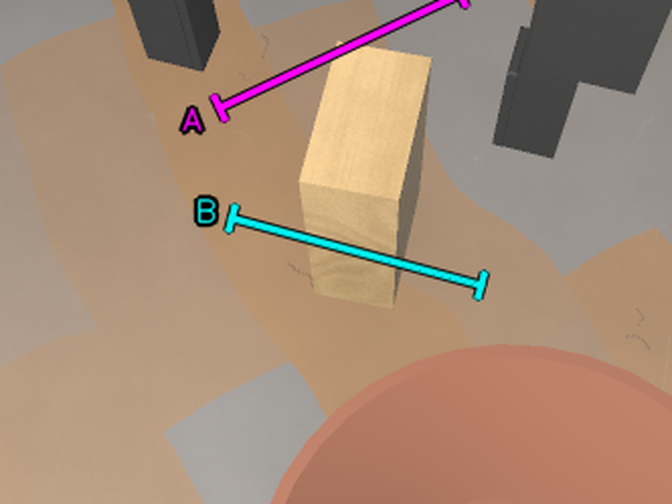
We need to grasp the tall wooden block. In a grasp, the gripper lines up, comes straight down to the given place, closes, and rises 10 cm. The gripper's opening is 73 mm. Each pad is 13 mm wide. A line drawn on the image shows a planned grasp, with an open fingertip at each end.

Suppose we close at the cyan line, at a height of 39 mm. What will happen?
It's held firmly, and lifts cleanly.
